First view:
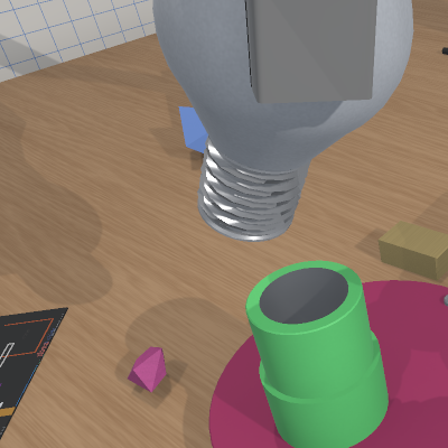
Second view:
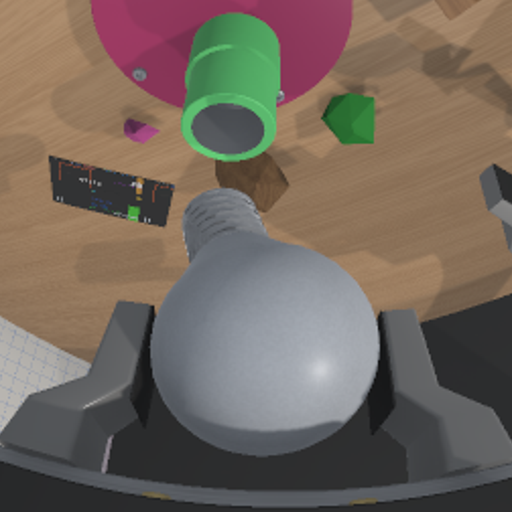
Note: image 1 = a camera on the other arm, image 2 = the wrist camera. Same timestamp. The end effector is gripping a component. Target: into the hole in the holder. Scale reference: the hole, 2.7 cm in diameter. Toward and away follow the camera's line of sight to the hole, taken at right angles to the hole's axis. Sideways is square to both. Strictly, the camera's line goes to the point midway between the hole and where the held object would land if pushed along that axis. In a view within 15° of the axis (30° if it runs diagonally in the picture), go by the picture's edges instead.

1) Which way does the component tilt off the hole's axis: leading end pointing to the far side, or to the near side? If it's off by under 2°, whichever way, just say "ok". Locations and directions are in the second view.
far side

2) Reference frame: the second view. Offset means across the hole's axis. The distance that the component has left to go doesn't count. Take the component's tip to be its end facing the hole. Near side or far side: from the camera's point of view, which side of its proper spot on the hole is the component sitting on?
Far side

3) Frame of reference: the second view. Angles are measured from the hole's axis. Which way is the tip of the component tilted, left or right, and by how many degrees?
Left, 14 degrees

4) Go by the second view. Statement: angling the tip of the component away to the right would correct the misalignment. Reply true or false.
true
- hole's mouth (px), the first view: (304, 294)
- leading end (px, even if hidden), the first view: (246, 210)
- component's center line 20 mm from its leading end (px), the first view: (258, 154)
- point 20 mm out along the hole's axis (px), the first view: (290, 240)
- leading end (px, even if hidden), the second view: (218, 218)
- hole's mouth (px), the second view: (227, 130)
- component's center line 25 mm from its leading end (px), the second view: (234, 264)
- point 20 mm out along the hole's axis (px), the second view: (223, 171)
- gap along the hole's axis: 32.6 mm
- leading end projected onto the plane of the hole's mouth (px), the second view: (226, 147)
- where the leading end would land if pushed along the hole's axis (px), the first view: (272, 301)

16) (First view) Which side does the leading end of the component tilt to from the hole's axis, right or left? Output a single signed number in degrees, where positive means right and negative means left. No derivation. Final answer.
-20

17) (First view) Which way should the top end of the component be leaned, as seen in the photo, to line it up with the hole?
Left
